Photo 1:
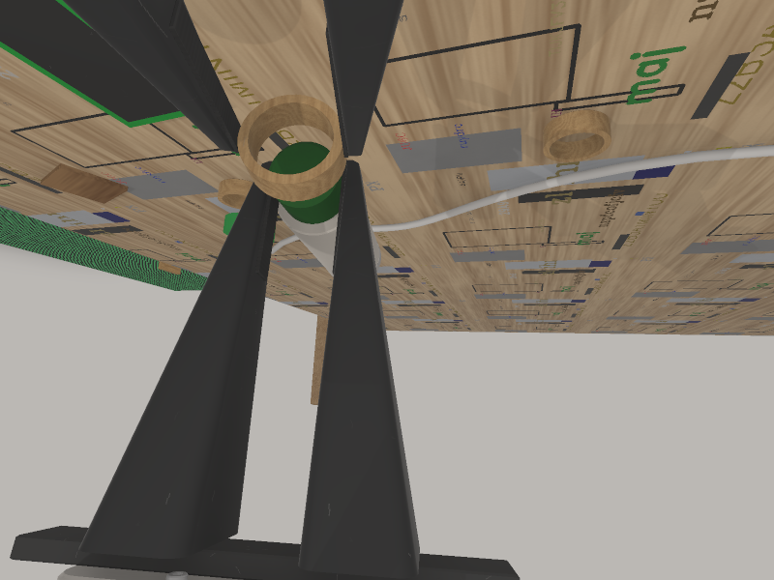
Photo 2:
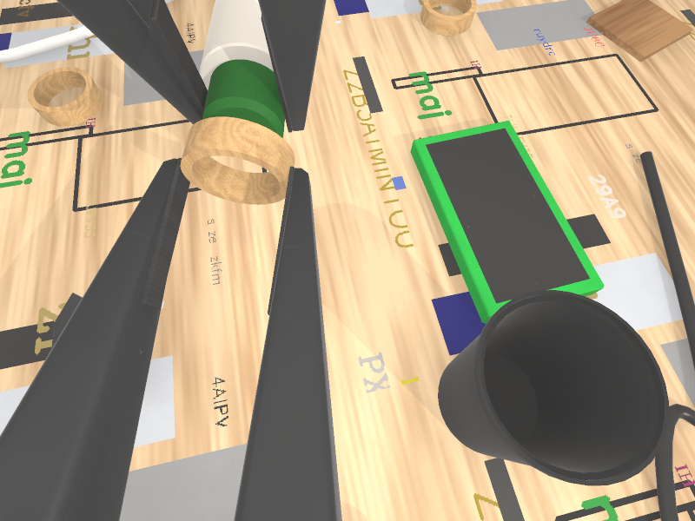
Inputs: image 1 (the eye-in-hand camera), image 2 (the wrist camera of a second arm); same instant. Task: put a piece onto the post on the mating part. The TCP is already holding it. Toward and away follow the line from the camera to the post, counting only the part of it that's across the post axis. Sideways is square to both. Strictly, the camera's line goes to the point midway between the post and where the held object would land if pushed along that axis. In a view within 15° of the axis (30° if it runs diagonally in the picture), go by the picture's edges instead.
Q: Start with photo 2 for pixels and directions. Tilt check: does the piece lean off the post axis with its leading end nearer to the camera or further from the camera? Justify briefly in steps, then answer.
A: Leading end at (243, 150)
10 mm back along its center line: (237, 178)
If it were straight, that would be at (239, 176)
The difference has a component of 2.6 px further from the camera
At about 1.92 px/mm, that's 2.6 / 1.92 = 1.4 mm
Its tail end leans asin(1.4 / 10) = 8° that way, so its leading end points nearer to the camera
Answer: nearer
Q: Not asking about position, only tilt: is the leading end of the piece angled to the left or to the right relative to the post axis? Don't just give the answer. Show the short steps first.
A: Leading end at (243, 150)
10 mm back along its center line: (237, 178)
If it were straight, that would be at (239, 176)
The difference has a component of 1.6 px to the left
At about 3.45 px/mm, that's 1.6 / 3.45 = 0.5 mm
Its tail end leans asin(0.5 / 10) = 3° that way, so its leading end points to the right
Answer: right
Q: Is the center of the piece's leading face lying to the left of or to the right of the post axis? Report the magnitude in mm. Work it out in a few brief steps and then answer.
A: Leading end at (243, 150), post at (243, 133)
Gap along the axis ≈ 5.2 mm
Pushed straight on, it lands at (245, 137)
Its miss has a component of 2.4 px to the right
Scale that way ≈ 3.32 px/mm
Offset = 2.4 / 3.32 = 0.7 mm
Answer: 0.7 mm right
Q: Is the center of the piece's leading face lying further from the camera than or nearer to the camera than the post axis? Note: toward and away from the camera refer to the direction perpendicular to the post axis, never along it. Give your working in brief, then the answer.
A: Photo 2: leading end at (243, 150), post at (243, 133)
Photo 1: leading end at (297, 158), post at (301, 171)
Let g be the gap along the axis, d the offset away from photo 2's camera, and s the offset to the right in photo 2
s ≈ 0.7 mm
In photo 2 it looks 5.2 mm out along the axis: 0.75 g + 0.66 d = 5.2
In photo 1 it looks 1.1 mm across the axis (right is positive): 0.79 d - 0.62 s = 1.1
Solving: g = 5.2 mm, d = 1.9 mm
Answer: further
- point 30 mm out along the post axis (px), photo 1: (270, 119)
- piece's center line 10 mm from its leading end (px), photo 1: (291, 138)
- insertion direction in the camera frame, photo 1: [0.09, 0.20, 0.97]
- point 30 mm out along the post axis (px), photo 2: (231, 215)
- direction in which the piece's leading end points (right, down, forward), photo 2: [0.09, -0.95, 0.31]
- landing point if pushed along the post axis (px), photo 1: (301, 165)
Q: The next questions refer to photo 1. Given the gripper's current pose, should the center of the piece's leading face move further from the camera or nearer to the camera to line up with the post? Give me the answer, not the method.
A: nearer
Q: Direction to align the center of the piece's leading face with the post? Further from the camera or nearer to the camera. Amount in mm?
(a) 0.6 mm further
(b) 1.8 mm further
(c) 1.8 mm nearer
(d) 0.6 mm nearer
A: c
